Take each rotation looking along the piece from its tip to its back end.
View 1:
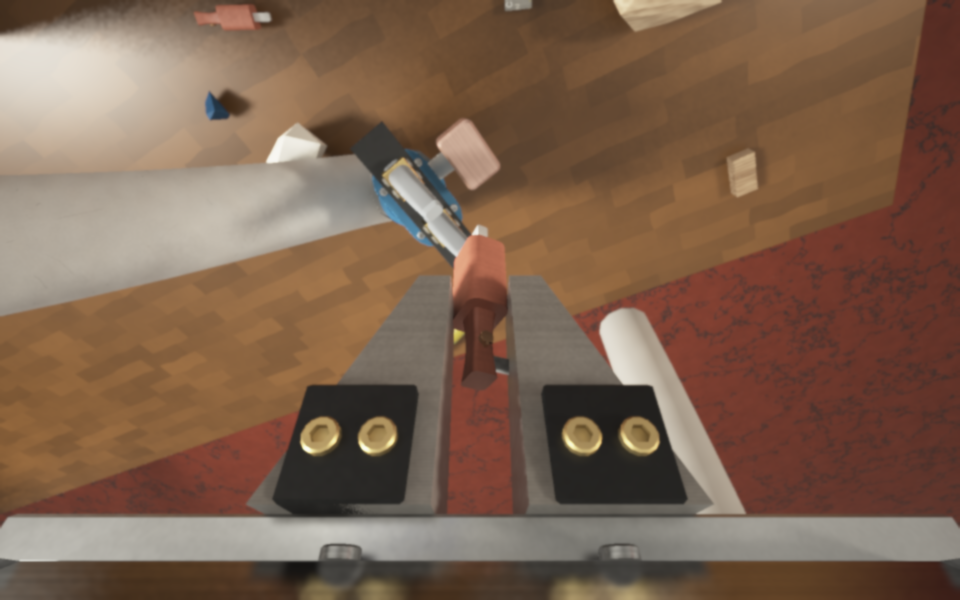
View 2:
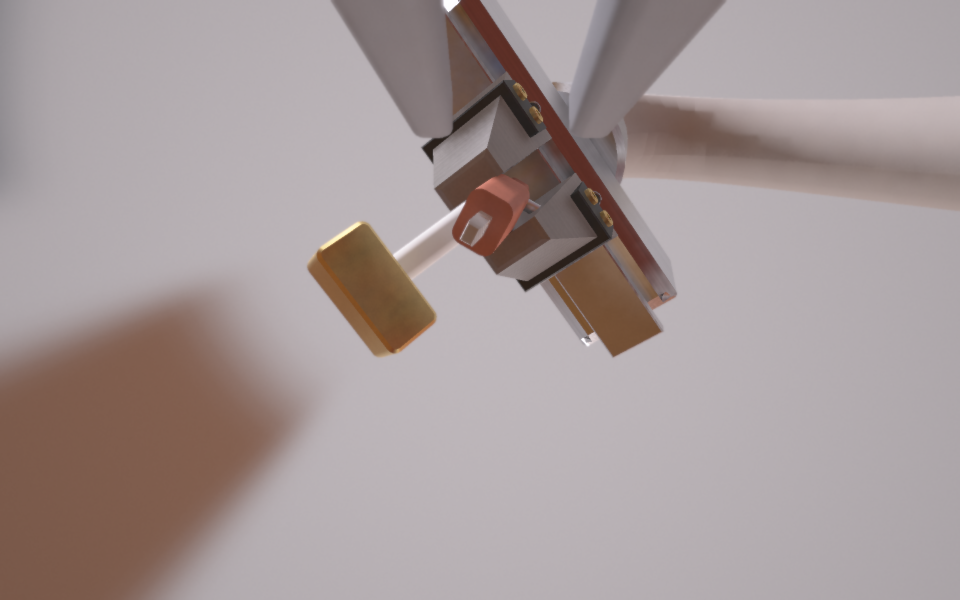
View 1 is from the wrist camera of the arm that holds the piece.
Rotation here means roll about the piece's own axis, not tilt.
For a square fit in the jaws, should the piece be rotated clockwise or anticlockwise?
clockwise
